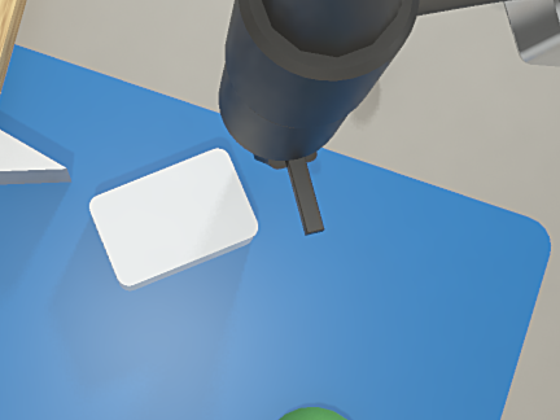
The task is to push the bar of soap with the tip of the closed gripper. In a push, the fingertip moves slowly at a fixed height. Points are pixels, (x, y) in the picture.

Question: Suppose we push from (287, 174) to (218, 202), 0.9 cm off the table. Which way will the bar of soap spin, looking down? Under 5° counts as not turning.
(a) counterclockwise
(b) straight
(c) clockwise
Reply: b
